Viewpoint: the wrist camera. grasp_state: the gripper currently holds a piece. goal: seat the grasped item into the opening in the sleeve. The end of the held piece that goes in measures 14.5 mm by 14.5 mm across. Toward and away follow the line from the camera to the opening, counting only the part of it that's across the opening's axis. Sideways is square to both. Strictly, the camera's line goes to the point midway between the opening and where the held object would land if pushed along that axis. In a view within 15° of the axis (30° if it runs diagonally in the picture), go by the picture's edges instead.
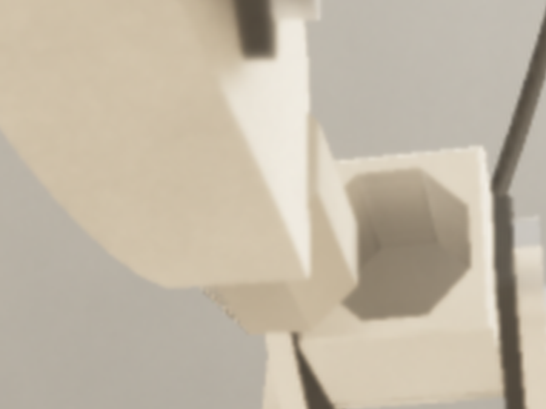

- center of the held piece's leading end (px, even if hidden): (282, 262)
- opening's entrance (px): (391, 243)
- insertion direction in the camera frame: [0.15, 0.21, 0.97]
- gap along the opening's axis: 0.1 mm
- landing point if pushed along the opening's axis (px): (282, 263)
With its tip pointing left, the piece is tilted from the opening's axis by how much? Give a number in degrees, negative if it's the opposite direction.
0
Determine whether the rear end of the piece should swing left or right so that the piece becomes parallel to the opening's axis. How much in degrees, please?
0°
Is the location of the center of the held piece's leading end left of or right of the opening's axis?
left
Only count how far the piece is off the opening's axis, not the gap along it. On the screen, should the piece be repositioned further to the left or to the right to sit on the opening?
It should be repositioned further to the right.
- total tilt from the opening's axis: 0°
